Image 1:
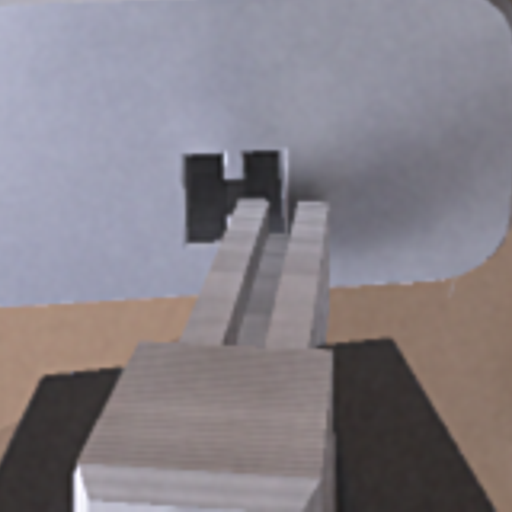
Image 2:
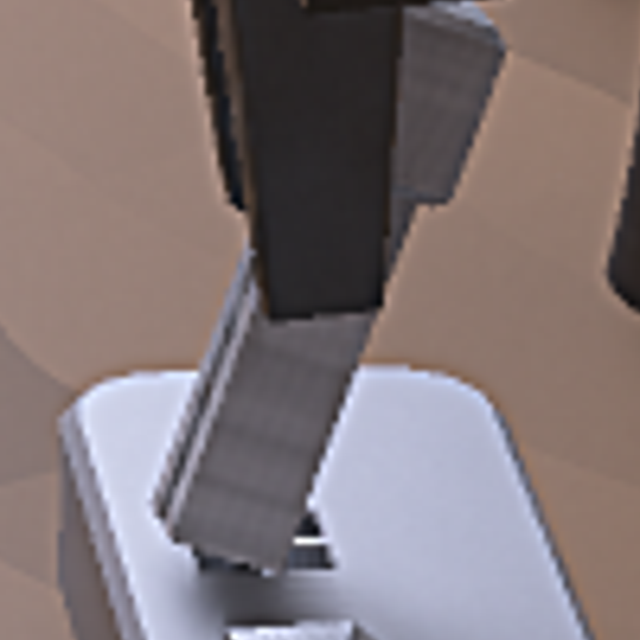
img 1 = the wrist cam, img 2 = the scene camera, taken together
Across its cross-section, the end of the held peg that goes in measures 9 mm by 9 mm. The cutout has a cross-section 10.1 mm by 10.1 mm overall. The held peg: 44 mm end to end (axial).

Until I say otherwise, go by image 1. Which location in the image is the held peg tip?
(284, 249)
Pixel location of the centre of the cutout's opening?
(235, 199)
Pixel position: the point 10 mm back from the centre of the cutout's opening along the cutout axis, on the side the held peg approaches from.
(235, 278)
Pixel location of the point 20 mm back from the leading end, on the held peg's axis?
(257, 360)
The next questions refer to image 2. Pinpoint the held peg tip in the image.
(214, 542)
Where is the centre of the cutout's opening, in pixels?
(258, 541)
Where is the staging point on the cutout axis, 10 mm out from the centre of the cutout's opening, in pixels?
(263, 419)
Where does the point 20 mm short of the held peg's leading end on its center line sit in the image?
(306, 292)
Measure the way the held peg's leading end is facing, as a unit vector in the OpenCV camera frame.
[-0.36, 0.88, 0.32]
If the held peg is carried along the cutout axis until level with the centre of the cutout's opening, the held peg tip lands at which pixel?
(213, 569)
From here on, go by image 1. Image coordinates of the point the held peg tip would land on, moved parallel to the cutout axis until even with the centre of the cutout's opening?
(282, 232)
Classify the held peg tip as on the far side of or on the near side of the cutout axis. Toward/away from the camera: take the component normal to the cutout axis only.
far side
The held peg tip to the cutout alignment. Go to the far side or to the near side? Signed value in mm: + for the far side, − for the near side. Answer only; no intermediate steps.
-4.2
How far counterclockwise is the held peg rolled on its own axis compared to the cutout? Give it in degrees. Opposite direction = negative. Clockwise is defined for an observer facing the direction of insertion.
0.0
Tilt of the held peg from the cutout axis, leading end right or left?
right
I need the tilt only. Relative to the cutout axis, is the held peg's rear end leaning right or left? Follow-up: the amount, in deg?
8.4° left
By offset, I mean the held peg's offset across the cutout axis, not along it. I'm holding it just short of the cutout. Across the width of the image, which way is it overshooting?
To the right.
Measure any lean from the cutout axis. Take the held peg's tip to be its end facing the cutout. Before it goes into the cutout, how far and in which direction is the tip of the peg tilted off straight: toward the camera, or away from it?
20.0° away from the camera
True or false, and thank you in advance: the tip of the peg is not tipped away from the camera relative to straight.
False
